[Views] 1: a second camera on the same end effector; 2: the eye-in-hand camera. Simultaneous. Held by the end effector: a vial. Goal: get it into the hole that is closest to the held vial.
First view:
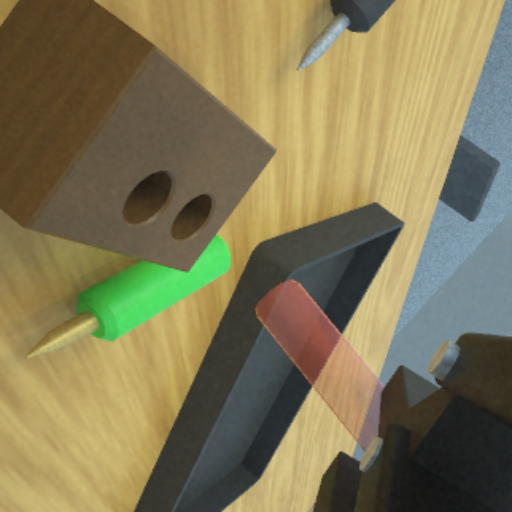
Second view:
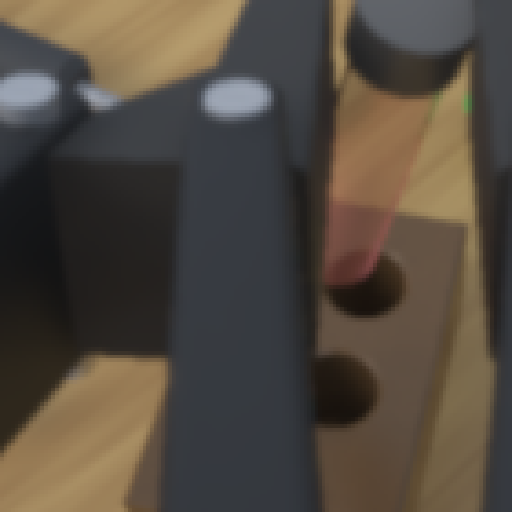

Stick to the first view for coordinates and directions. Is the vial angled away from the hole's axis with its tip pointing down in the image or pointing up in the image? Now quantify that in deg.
12° up
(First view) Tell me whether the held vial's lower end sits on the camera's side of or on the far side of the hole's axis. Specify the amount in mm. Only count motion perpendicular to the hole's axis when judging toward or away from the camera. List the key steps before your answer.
The first view: tip at [275, 296], hole at [150, 199]
The second view: tip at [333, 252], hole at [335, 388]
Let g be the gap along the axis, d the offset away from the first view's camera, and s the offset downward in the first view
s ≈ -0.4 mm
In the first view it looks 25.8 mm out along the axis: 0.86 g + 0.52 d = 25.8
In the second view it looks 15.4 mm out along the axis: 0.45 g + 0.8 d - 0.4 s = 15.4
Solving: g = 28.0 mm, d = 3.3 mm
Answer: 3.3 mm to the far side
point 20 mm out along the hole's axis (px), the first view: [233, 265]
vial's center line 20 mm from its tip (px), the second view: [366, 156]
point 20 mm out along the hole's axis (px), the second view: [328, 312]
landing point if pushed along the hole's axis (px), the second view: [342, 367]
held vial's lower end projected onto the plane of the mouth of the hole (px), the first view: [159, 204]
